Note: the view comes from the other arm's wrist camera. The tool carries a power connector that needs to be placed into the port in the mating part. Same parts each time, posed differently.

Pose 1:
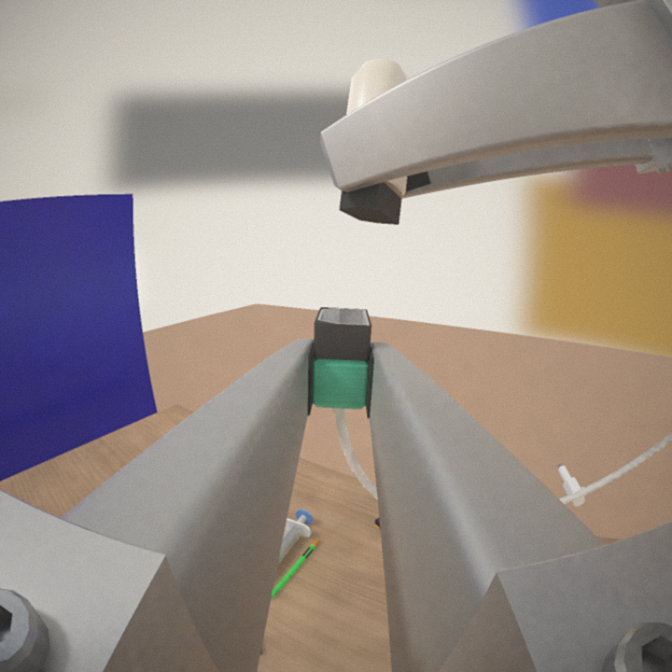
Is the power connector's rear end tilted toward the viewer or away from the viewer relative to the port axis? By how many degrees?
Away, 6 degrees

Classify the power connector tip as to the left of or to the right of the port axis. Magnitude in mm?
Right, 5.6 mm

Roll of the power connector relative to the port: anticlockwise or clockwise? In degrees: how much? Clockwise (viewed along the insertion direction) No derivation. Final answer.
Clockwise, 26 degrees
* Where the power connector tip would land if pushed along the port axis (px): x=363, y=316
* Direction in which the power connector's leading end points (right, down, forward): [-0.12, 0.98, 0.17]

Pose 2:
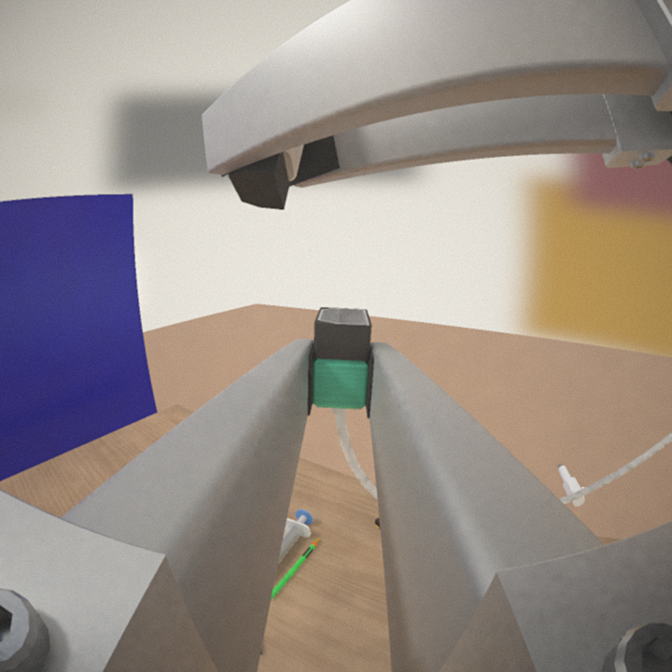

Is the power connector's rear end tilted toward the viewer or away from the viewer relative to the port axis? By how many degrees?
Away, 20 degrees

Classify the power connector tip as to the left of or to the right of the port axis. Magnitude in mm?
Left, 23.5 mm

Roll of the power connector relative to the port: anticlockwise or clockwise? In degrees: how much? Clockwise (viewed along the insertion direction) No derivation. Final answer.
Anticlockwise, 1 degree
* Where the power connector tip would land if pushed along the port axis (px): x=255, y=321
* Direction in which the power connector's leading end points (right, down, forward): [-0.15, 0.98, -0.08]

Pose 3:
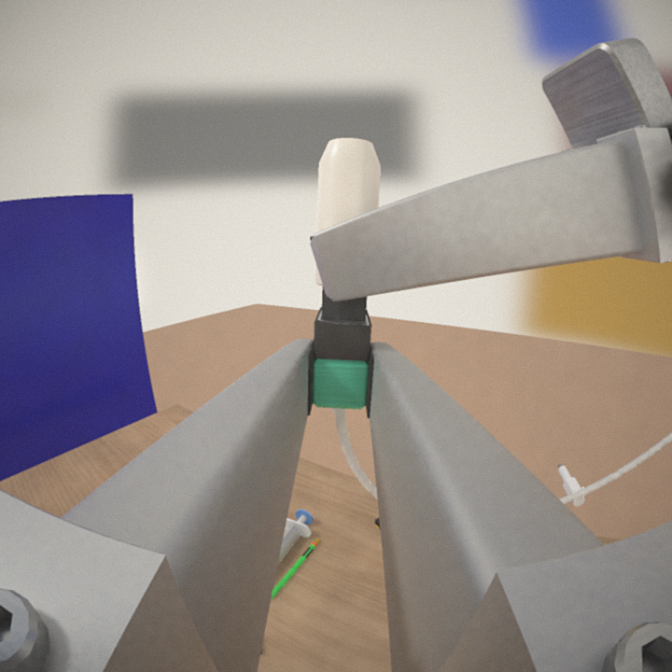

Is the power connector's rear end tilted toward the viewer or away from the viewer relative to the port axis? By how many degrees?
0 degrees

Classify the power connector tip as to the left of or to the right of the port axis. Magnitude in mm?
0.0 mm

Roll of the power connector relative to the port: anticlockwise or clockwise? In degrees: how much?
0 degrees
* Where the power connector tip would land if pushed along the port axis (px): x=343, y=315
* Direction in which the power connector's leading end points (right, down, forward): [-0.04, 0.96, 0.27]

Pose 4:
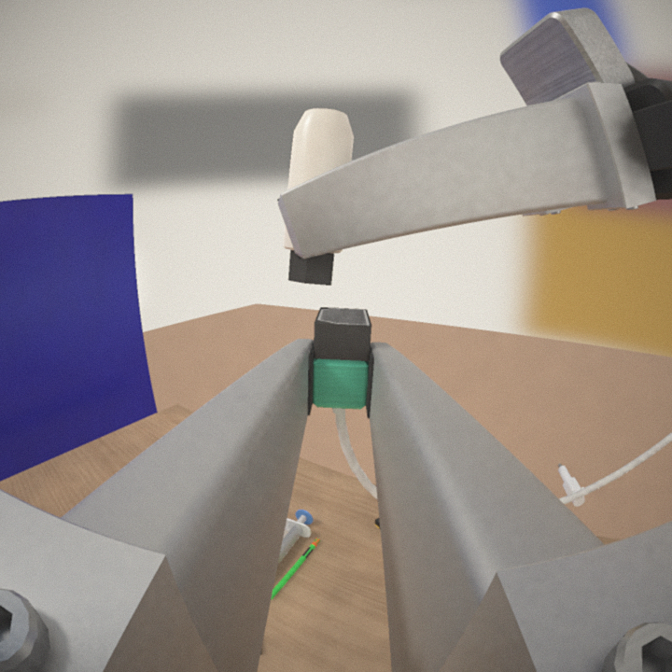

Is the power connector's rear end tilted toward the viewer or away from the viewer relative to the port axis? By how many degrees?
Toward, 2 degrees

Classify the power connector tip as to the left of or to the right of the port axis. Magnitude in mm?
Left, 9.6 mm

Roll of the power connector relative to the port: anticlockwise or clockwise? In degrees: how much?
Anticlockwise, 4 degrees
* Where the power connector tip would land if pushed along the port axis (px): x=309, y=312
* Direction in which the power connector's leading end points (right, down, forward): [-0.09, 0.95, 0.29]

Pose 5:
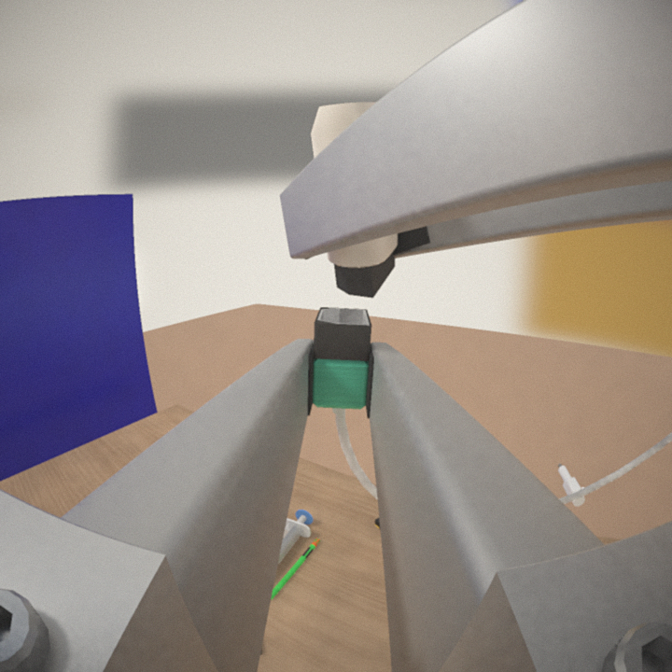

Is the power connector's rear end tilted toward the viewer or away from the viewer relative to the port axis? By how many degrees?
Toward, 21 degrees

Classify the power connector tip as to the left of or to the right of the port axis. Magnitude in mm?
Right, 5.6 mm

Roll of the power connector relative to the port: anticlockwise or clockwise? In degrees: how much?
Clockwise, 24 degrees
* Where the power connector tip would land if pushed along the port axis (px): x=363, y=316
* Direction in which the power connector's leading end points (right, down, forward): [0.11, 0.81, 0.58]

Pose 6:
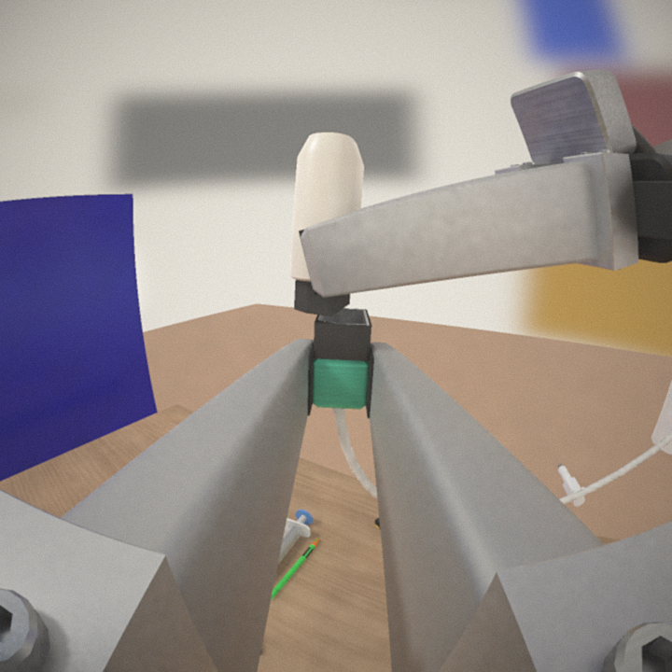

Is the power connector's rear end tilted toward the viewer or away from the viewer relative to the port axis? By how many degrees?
0 degrees

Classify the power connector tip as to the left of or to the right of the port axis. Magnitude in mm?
Left, 6.0 mm

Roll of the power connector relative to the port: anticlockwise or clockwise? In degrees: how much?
Clockwise, 14 degrees
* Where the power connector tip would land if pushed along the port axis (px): x=321, y=314
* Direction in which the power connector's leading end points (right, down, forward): [-0.07, 0.96, 0.27]

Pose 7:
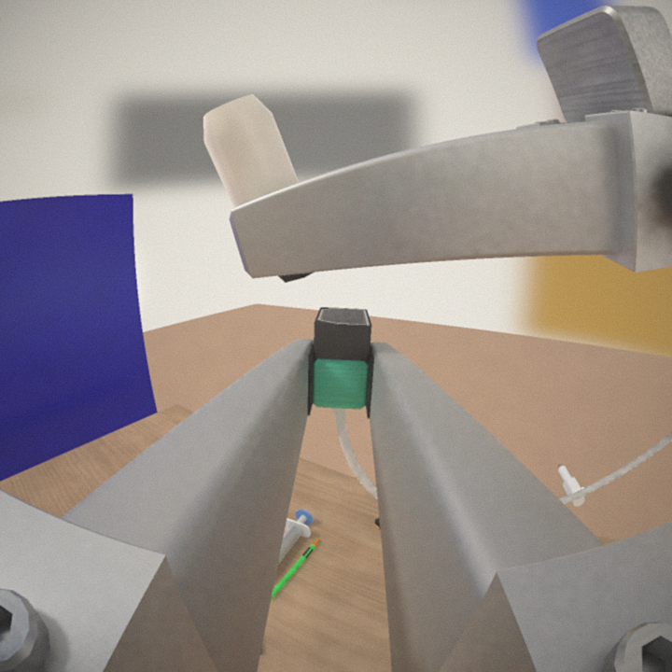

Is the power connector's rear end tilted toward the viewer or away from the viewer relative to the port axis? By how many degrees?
Toward, 23 degrees

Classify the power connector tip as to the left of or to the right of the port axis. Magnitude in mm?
Left, 13.8 mm

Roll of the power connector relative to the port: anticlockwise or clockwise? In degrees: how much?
Anticlockwise, 26 degrees
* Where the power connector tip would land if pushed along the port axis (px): x=294, y=313
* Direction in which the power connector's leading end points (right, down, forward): [0.30, 0.74, 0.60]

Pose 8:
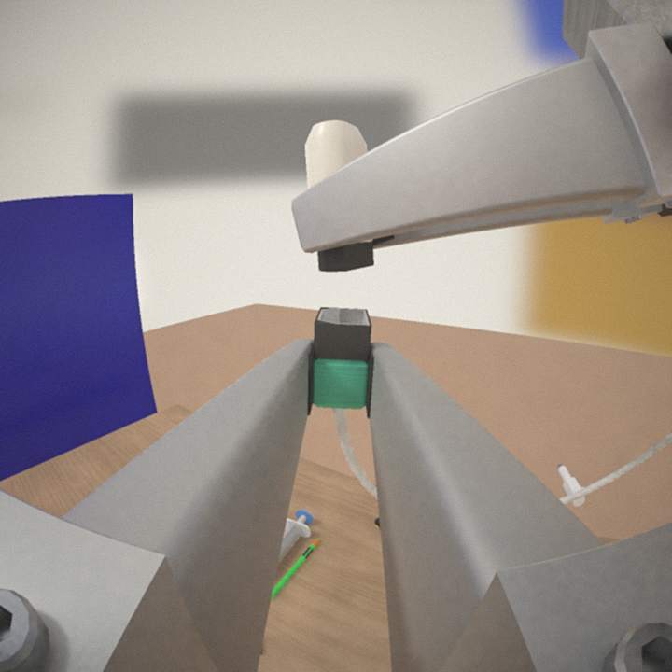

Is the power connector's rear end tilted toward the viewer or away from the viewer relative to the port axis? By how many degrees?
0 degrees

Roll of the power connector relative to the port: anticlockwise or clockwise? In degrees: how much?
Clockwise, 30 degrees
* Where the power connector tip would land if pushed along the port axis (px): x=343, y=304
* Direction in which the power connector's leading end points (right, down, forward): [0.07, 0.96, 0.27]
